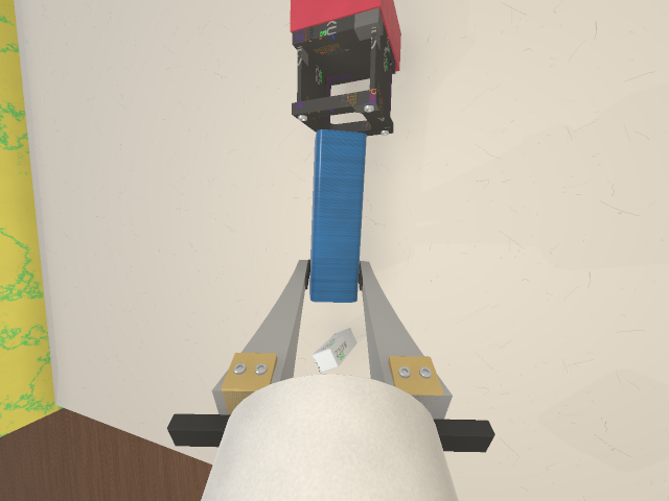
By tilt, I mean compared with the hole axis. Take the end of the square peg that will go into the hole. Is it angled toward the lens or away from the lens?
Toward the lens

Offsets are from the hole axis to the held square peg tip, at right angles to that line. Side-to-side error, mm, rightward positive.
-3 mm
